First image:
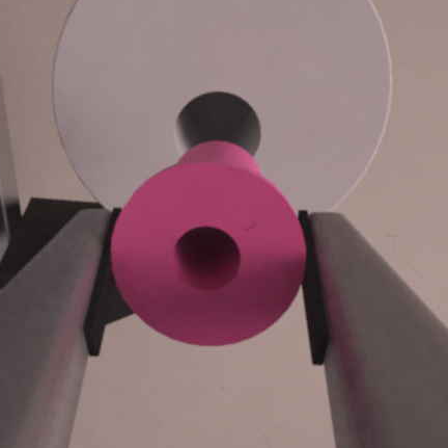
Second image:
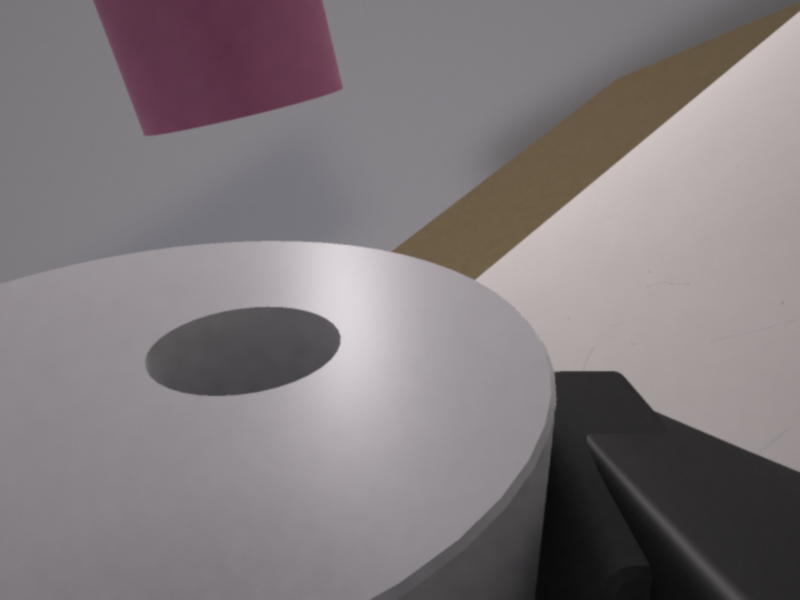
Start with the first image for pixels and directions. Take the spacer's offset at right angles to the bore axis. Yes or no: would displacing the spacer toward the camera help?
Yes
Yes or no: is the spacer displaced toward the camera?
No
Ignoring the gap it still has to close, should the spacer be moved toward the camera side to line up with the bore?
Yes
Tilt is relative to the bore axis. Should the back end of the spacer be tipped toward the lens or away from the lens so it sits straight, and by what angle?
Away from the lens, 11°
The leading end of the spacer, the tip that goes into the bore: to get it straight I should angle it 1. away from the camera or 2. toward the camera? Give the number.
2
